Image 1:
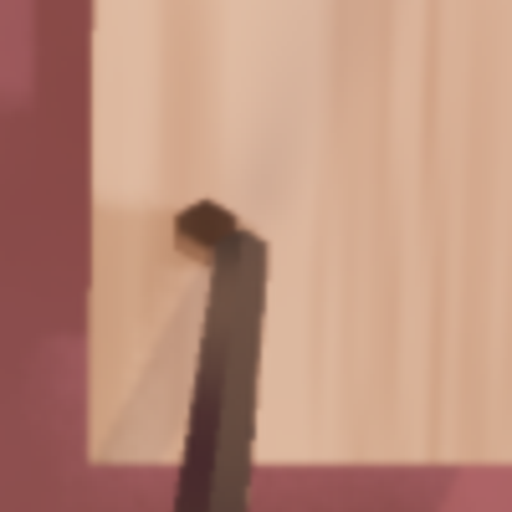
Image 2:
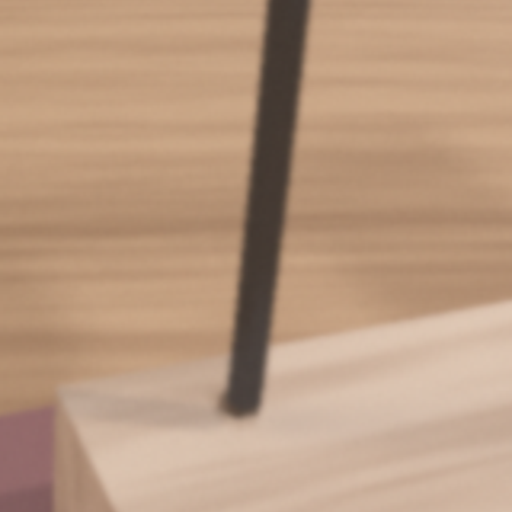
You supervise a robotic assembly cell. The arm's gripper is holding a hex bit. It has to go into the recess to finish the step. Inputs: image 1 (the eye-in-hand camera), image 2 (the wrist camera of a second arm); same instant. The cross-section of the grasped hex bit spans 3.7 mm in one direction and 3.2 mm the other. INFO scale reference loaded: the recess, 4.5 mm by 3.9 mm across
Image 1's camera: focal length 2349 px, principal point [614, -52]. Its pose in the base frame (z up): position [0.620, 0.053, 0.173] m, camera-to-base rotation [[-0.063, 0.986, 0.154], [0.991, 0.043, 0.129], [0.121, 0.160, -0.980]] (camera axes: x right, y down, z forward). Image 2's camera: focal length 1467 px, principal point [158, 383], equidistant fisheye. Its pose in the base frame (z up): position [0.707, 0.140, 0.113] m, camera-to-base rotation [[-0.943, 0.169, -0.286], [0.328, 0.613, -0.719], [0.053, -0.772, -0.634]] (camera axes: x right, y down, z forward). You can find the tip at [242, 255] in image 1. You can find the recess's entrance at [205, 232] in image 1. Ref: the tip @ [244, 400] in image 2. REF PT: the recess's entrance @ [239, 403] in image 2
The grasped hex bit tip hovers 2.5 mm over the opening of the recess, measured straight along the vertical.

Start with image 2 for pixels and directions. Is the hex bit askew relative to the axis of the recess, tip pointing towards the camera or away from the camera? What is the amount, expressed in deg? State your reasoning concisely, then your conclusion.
If it were straight, the hex bit would be seen about 50° from end-on
It's seen about 50° from end-on
Its back end leans 50 - 50 = 0°
Answer: 0 degrees
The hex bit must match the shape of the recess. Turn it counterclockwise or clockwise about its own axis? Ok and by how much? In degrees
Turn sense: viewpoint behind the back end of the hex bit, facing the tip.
1 degree counterclockwise
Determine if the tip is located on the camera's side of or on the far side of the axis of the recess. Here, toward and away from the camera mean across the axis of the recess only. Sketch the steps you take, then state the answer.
Image 2: tip at [244, 400], recess at [239, 403]
Image 1: tip at [242, 255], recess at [205, 232]
Let g be the gap along the axis, d the offset away from image 2's camera, and s the offset to the right in image 2
s ≈ 0.4 mm
In image 2 it looks 0.4 mm out along the axis: 0.77 g + 0.64 d = 0.4
In image 1 it looks 2.5 mm across the axis (right is positive): -0.95 d + 0.31 s = 2.5
Solving: g = 2.6 mm, d = -2.5 mm
Answer: camera's side
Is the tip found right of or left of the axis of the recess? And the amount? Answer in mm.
0.4 mm right
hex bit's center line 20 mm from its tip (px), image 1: [229, 363]
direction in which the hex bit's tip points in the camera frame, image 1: [-0.12, -0.16, 0.98]
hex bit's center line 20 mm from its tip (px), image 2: [266, 208]
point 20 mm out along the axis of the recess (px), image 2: [260, 218]
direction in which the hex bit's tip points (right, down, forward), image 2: [-0.05, 0.77, 0.63]
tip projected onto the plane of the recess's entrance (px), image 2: [241, 421]
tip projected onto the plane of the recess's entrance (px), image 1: [244, 243]
